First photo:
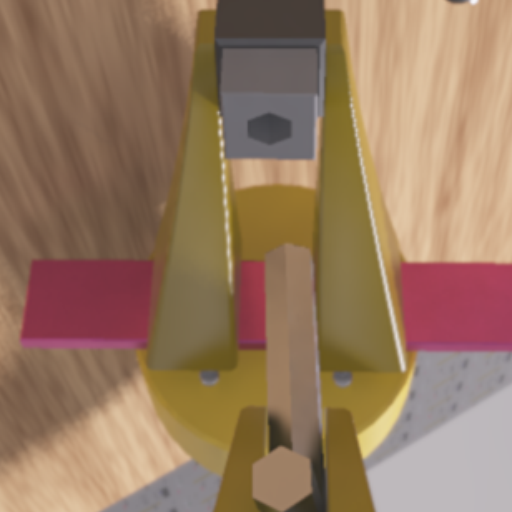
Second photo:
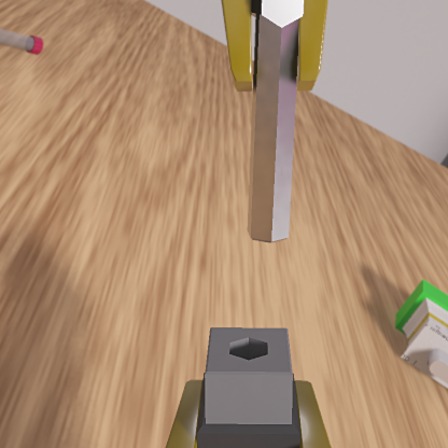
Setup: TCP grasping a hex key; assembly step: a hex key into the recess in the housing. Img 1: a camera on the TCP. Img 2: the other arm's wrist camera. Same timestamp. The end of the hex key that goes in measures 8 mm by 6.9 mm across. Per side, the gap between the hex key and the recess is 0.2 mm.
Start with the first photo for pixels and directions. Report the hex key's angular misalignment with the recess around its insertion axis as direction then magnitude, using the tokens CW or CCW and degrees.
CCW 9
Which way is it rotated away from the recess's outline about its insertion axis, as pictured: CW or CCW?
CCW
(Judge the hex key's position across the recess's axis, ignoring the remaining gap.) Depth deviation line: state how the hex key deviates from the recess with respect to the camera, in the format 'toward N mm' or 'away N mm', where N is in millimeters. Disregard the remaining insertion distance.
away 2 mm
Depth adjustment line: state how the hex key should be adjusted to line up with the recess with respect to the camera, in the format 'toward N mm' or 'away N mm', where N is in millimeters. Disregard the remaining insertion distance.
toward 2 mm
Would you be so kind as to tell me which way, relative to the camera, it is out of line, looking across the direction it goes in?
Away from the camera
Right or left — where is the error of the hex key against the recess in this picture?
Right
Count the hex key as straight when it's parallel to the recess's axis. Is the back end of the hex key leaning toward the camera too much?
Yes
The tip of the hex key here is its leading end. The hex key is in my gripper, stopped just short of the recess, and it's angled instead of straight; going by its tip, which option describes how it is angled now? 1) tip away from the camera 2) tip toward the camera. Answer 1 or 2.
1
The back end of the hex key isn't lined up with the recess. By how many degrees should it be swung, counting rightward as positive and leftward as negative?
-2°
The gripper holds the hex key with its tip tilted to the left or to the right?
The tip is tilted to the left.
